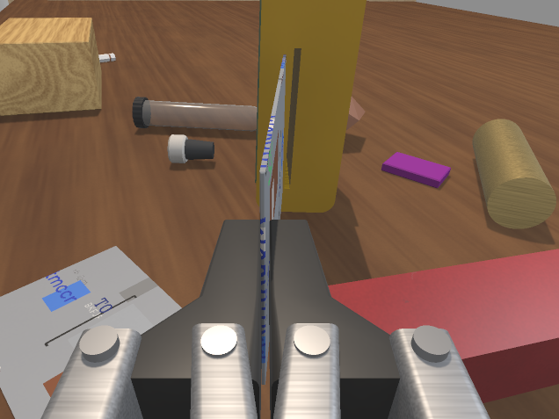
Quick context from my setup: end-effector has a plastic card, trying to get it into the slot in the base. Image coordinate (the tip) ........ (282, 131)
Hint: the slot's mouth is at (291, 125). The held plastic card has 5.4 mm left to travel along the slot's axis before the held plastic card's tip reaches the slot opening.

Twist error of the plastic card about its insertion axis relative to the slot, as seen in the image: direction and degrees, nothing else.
counterclockwise 2°
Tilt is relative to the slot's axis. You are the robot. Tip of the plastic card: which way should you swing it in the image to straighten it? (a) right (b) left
b
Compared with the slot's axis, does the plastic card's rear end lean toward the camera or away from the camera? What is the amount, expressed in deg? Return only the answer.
toward, 1°
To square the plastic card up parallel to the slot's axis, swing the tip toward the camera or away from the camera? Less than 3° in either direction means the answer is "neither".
neither
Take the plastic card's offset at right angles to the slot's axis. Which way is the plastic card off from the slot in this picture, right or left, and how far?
Left, 4 mm
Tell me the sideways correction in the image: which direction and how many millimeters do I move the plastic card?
Right, 4 mm
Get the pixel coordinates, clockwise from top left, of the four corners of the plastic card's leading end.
(283, 59), (285, 59), (282, 191), (280, 191)
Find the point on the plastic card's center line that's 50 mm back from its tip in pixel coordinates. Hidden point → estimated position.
(274, 201)
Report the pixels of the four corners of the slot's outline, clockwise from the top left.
(294, 48), (301, 48), (289, 188), (284, 188)
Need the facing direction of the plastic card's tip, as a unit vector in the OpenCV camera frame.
[0.08, -0.54, 0.84]
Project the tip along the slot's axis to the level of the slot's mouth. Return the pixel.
(282, 126)
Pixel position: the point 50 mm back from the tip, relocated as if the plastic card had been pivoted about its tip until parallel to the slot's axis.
(289, 202)
